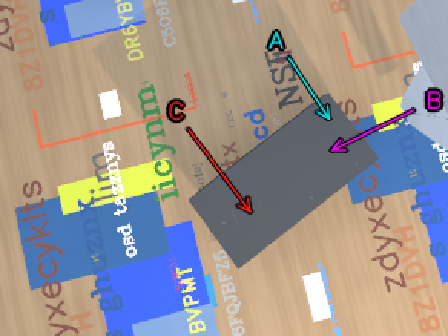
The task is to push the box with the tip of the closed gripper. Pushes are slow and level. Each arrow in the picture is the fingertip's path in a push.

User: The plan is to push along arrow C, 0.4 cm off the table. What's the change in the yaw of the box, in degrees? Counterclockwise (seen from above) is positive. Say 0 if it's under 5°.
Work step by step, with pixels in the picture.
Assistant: The push goes from (188, 129) to (250, 211).
In the picture, it goes mostly down.
The center of mass is at (283, 175).
The push's line passes left of the center of mass.
Pushing down, left of the center of mass, turns it counterclockwise.
Answer: 41
